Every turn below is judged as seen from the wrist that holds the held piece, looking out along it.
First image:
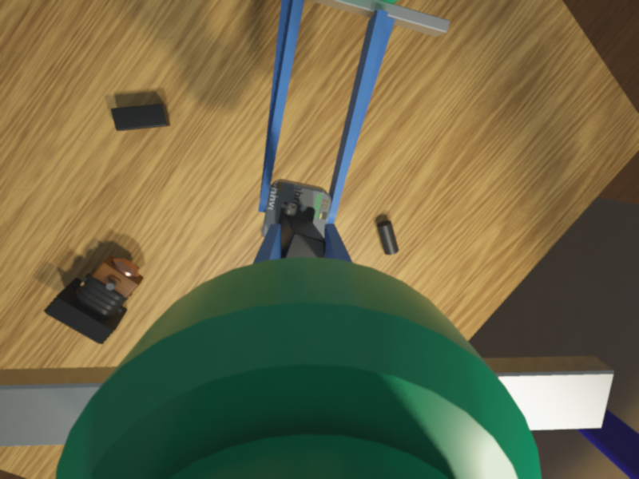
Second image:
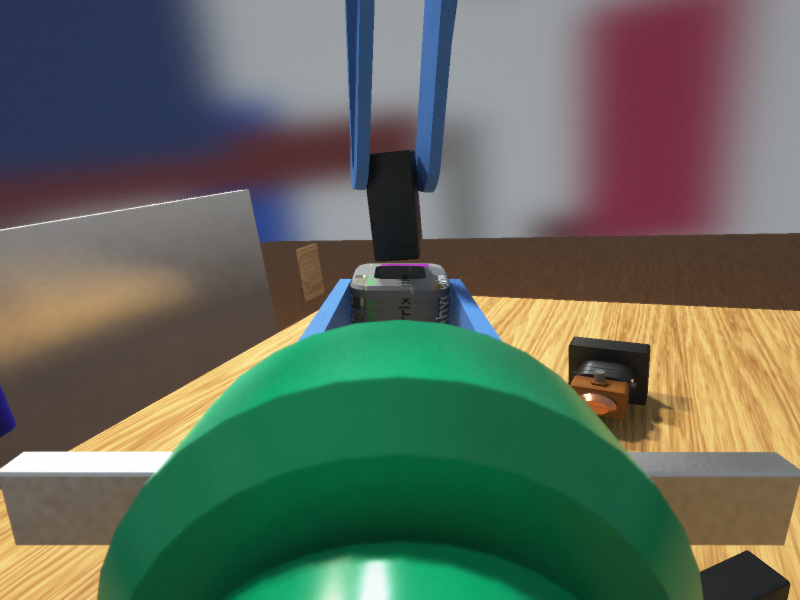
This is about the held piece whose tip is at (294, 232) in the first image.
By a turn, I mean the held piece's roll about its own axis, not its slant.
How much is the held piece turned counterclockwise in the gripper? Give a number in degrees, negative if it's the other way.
-20
